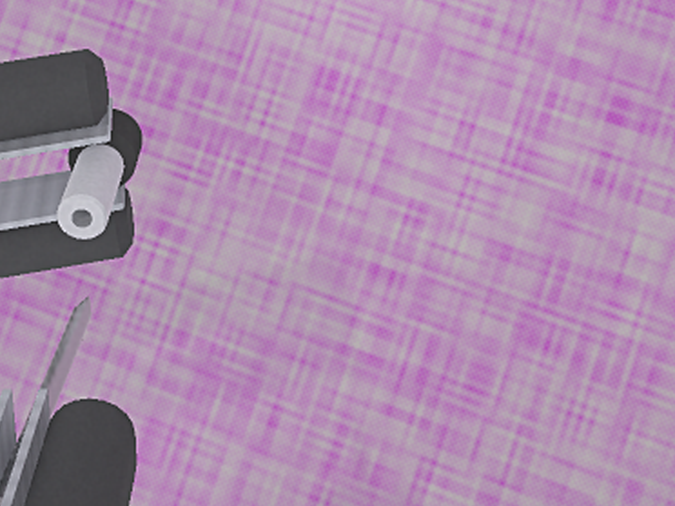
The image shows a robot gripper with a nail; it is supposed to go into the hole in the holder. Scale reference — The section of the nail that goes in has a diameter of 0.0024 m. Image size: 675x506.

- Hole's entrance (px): (81, 218)
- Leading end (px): (88, 297)
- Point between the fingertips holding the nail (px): (29, 437)
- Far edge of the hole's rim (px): (79, 227)
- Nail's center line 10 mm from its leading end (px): (68, 345)
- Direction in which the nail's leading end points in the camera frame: [0.07, -0.34, 0.94]
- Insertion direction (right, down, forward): [0.01, -0.34, 0.94]
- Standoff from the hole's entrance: 0.004 m
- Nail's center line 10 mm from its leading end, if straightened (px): (74, 345)
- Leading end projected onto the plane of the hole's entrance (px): (94, 277)

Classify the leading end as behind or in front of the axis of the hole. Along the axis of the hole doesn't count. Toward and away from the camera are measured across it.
Behind
